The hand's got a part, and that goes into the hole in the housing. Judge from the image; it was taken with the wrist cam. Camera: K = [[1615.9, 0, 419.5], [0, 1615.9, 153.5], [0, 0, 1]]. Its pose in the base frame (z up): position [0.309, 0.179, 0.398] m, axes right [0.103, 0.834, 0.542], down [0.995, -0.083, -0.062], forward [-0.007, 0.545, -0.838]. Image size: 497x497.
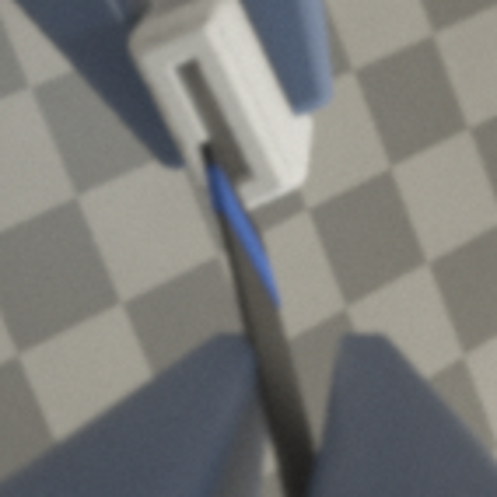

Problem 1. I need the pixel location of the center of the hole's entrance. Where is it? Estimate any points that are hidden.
(212, 123)
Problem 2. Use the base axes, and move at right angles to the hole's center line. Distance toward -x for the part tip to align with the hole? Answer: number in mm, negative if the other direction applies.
3.2
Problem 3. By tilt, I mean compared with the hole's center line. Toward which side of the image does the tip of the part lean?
Left
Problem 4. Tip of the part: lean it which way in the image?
Right
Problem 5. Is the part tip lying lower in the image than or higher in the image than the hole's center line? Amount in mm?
3.1 mm lower
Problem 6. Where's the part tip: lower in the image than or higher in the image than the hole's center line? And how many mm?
3.1 mm lower
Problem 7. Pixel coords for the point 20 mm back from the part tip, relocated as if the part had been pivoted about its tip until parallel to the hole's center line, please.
(209, 266)
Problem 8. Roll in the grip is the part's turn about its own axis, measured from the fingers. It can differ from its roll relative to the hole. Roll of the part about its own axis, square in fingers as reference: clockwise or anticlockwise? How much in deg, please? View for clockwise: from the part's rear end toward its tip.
19.4° anticlockwise
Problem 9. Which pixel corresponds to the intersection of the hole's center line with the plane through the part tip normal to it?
(200, 156)
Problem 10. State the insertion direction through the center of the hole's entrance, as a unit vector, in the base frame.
[-0.26, 0.52, -0.82]
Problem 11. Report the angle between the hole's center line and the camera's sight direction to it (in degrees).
14.4
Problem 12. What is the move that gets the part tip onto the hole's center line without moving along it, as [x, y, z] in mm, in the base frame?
[-3.2, -2.2, -0.4]
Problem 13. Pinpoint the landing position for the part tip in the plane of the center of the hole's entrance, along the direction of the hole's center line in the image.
(240, 155)
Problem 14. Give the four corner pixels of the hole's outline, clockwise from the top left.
(170, 67), (193, 57), (254, 178), (231, 188)
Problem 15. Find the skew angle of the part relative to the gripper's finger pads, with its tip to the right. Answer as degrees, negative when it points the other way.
-13.9
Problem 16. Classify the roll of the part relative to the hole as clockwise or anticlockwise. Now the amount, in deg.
2.0° clockwise
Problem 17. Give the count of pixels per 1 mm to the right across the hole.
11.0
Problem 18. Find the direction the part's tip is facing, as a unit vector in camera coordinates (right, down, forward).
[-0.23, -0.53, 0.81]
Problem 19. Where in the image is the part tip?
(230, 191)
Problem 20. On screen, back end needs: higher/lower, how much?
Higher, 18.3°
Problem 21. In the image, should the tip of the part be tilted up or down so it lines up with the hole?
down
